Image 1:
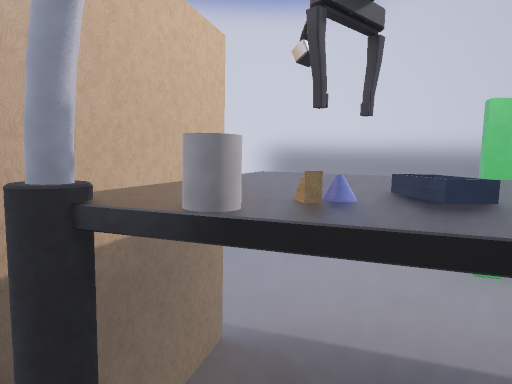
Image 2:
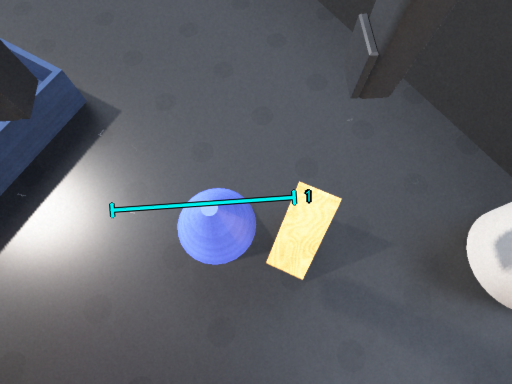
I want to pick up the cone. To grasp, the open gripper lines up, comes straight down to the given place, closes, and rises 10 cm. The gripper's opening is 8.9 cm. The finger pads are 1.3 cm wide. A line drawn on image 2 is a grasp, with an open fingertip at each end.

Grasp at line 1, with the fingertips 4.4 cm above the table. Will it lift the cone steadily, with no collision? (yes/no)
no

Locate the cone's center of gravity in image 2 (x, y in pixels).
(214, 220)
